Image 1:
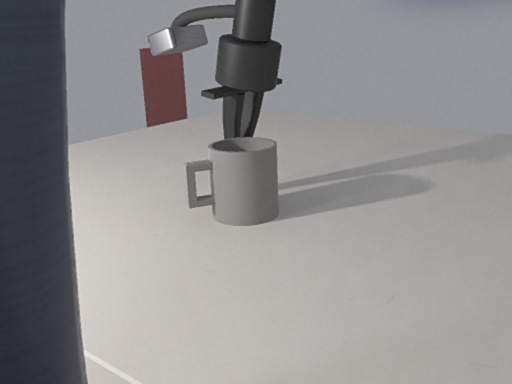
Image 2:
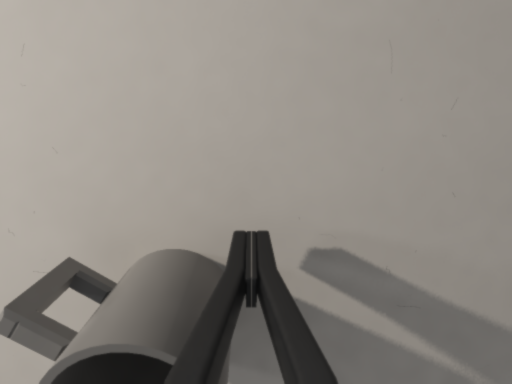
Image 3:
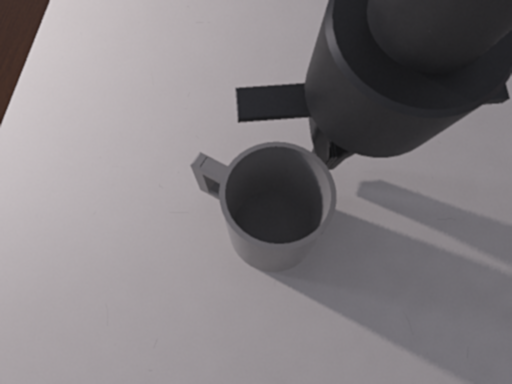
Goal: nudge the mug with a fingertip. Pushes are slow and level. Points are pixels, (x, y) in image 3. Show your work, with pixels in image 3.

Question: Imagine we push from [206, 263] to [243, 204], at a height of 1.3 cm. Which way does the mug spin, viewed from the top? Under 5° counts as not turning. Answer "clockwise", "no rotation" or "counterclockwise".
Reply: Center of mass: [266, 211]
Looking along the push, its line passes 2.2 cm left of the center of mass.
Pushing on the left turns it clockwise.
Answer: clockwise
